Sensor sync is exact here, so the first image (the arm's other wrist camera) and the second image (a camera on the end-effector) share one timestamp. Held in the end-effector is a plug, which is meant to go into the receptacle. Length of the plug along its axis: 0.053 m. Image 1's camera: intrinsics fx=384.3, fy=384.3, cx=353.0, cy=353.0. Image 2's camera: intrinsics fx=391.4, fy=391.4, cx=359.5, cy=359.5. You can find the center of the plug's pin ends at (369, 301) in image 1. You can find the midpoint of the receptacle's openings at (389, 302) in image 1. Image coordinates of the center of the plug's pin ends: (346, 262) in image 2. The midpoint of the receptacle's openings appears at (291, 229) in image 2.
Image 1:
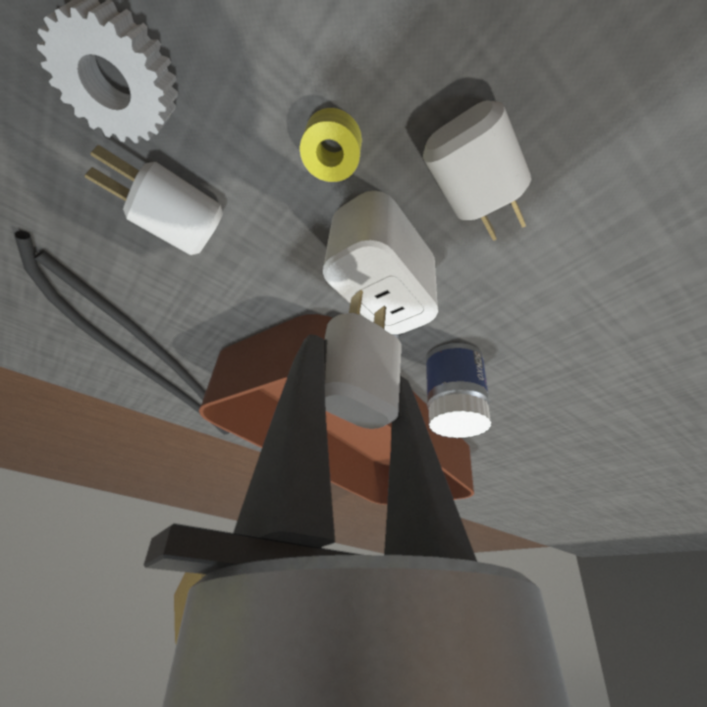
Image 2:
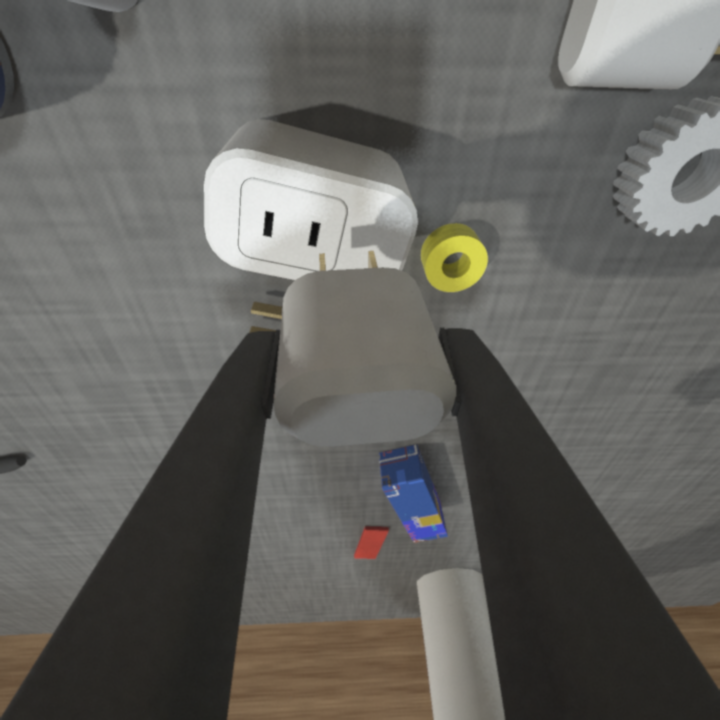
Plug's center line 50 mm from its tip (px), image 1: (356, 405)
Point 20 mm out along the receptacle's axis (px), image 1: (388, 336)
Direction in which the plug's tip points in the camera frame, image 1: [0.11, -0.79, 0.61]
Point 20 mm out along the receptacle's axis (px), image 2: (284, 264)
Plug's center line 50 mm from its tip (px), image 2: (366, 406)
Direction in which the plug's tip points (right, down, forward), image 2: [-0.09, -0.67, 0.73]
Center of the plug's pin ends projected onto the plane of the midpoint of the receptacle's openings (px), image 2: (346, 242)
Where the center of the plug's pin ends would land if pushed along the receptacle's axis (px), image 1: (370, 281)

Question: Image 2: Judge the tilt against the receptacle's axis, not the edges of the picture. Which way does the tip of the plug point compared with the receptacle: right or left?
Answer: Left

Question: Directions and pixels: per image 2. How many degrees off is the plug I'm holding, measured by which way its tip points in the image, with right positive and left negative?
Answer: -3°

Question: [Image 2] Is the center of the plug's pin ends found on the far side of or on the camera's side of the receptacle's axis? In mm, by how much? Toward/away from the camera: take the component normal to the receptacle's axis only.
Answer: Far side, 1.7 mm

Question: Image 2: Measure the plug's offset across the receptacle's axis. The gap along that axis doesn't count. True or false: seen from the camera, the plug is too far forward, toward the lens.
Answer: False

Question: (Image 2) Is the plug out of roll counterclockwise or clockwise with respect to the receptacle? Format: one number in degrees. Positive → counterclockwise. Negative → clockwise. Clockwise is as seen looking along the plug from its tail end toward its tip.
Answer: +15

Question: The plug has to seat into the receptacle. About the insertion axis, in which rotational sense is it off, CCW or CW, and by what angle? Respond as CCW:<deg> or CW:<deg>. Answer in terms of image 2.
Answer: CCW:15

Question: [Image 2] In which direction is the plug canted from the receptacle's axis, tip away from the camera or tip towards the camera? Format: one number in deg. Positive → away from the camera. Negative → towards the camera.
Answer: 0
